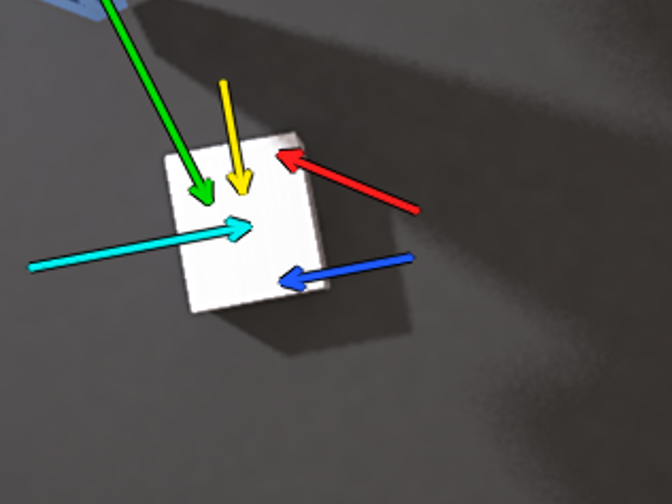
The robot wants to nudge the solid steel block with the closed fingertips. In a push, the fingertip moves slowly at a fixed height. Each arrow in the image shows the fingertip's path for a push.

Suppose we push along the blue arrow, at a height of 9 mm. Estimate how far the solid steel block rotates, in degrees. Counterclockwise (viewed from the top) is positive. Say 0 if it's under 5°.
-28
